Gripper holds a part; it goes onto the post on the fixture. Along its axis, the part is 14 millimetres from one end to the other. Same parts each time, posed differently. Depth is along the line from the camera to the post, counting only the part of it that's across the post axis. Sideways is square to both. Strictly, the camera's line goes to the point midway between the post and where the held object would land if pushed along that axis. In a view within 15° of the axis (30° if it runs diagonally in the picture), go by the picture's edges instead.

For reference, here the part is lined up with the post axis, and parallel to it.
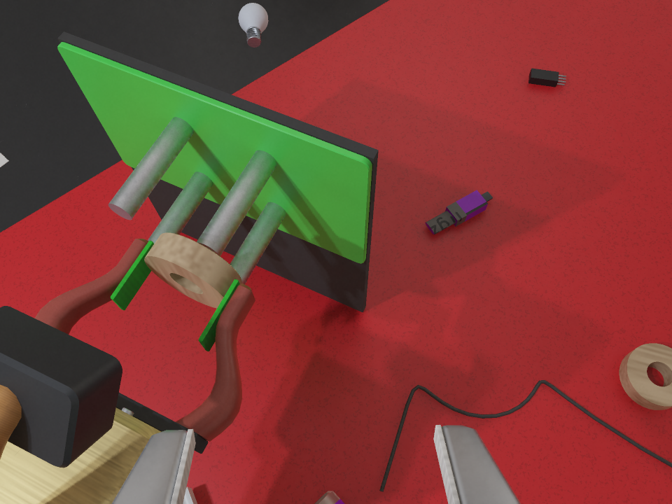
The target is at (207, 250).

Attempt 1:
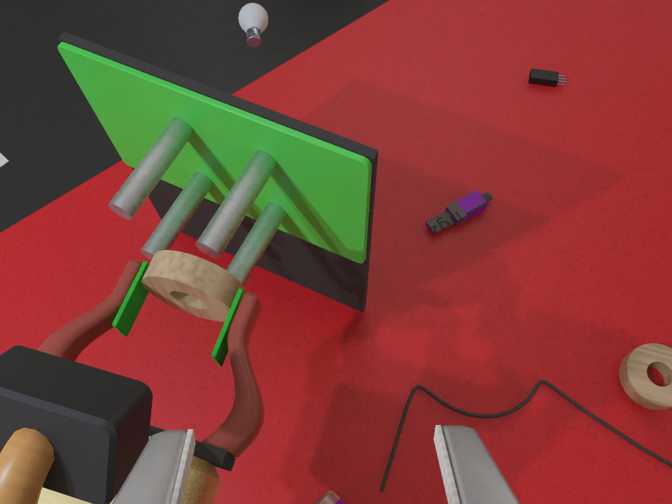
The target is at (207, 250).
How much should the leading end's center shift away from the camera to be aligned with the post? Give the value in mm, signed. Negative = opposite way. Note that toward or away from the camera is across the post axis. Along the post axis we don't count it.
6.4

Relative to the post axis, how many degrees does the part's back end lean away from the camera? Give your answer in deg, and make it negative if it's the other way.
-4

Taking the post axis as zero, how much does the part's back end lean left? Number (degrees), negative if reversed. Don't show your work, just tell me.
-8

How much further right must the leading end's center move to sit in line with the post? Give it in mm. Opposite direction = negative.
-3.0
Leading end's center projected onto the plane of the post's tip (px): (214, 250)
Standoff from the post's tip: 14.0 mm

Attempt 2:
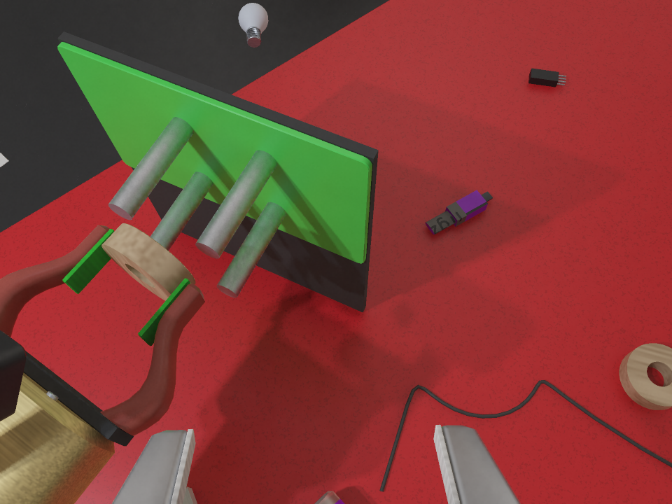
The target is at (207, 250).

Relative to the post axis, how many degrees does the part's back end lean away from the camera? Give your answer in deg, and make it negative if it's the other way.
4

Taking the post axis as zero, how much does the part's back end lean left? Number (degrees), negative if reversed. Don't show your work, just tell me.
7

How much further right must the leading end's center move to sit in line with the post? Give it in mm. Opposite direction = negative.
18.5
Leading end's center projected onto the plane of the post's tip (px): (172, 234)
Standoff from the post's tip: 12.2 mm

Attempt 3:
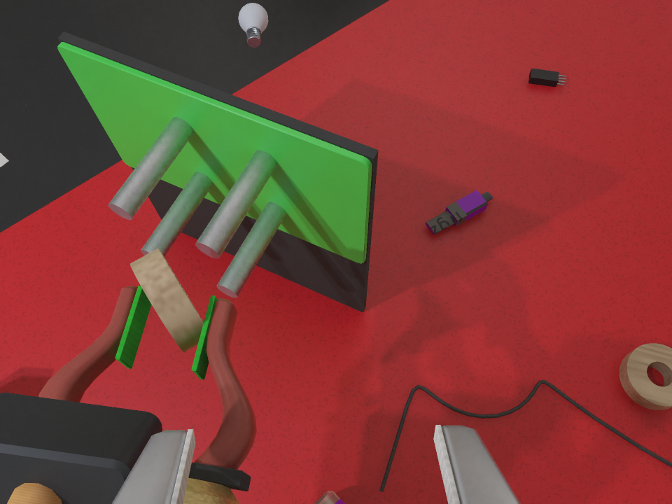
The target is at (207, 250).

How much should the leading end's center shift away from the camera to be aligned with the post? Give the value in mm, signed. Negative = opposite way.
19.2

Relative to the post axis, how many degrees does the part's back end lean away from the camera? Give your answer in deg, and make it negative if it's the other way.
13

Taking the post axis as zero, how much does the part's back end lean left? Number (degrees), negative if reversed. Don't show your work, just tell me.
28

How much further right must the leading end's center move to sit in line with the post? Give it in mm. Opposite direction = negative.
-1.7
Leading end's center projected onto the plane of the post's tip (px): (217, 242)
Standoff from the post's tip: 27.7 mm

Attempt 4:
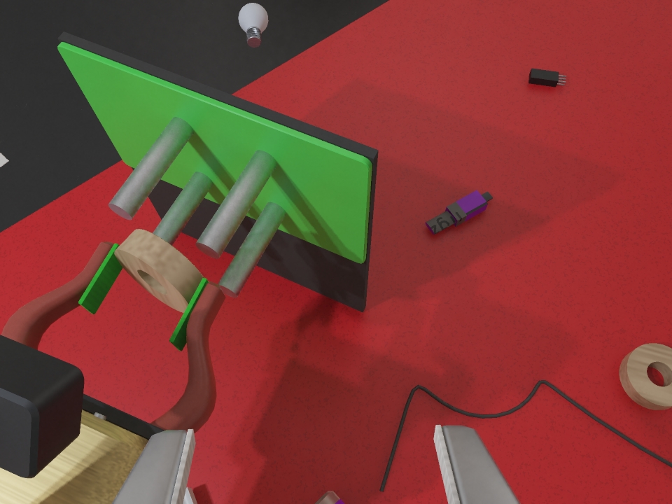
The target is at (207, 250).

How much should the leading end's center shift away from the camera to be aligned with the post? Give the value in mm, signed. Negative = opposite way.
-5.8

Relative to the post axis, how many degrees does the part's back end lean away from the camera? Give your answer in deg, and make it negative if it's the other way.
-1

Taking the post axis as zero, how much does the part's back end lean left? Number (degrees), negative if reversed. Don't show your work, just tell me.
8

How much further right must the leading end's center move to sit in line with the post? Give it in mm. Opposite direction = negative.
11.8
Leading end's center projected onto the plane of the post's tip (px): (185, 240)
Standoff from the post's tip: 12.7 mm

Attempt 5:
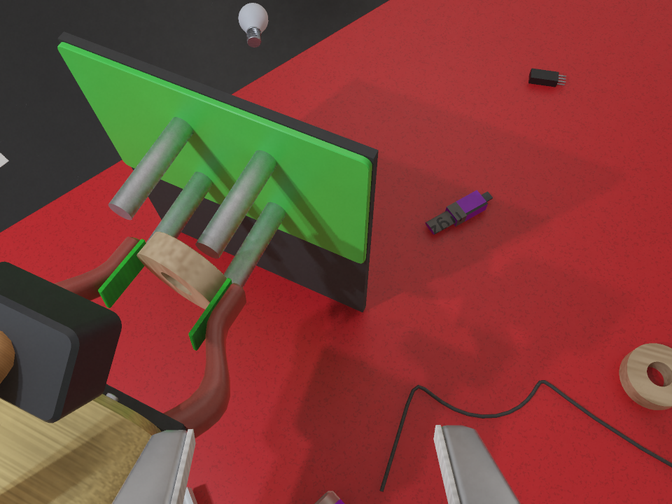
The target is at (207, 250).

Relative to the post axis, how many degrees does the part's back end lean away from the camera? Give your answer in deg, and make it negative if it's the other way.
5

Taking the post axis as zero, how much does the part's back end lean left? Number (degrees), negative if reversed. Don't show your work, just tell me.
5

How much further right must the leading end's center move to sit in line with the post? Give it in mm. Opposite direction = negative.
2.7
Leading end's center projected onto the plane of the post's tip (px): (202, 247)
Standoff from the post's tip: 8.2 mm

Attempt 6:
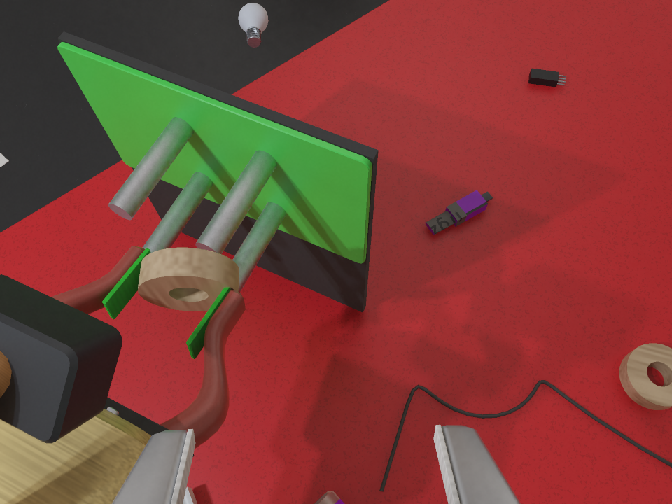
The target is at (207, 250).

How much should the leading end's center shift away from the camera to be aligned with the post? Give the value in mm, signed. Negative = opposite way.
4.3

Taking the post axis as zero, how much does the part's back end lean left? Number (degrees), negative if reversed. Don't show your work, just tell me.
-25

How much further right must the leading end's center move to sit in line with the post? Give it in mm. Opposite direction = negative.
2.1
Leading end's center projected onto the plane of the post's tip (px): (205, 246)
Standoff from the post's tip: 12.9 mm
